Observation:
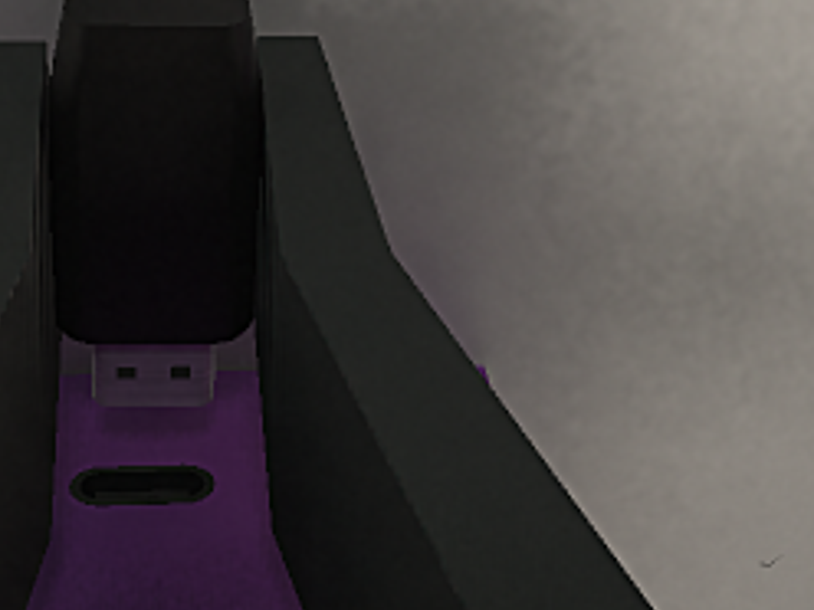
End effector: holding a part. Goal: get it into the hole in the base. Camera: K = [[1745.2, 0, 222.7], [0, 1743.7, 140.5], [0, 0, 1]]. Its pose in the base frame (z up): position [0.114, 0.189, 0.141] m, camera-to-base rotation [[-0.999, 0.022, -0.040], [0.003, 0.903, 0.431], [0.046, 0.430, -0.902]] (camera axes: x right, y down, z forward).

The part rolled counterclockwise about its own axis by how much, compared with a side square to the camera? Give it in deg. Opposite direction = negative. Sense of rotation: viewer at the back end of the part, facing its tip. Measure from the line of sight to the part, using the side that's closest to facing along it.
1
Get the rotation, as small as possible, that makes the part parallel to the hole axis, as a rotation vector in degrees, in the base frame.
[8, 0, 1]
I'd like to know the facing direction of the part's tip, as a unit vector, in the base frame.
[0.03, 0.99, -0.15]
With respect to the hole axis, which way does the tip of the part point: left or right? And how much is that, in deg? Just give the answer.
Left, 1 degree
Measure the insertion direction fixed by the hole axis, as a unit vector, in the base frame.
[0.00, 1.00, 0.00]
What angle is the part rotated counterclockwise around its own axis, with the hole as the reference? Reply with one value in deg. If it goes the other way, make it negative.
0
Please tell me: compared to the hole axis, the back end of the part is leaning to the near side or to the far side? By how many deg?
Near side, 8 degrees
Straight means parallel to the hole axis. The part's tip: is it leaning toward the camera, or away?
away
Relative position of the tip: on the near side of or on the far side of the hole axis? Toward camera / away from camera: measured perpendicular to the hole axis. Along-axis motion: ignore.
Near side
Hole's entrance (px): [142, 485]
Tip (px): [153, 397]
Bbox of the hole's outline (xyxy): [80, 471, 204, 499]
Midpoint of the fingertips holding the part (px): [154, 176]
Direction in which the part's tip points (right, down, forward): [-0.03, 0.83, 0.56]
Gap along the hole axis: 0.008 m
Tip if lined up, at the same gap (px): [140, 391]
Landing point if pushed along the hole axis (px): [154, 491]
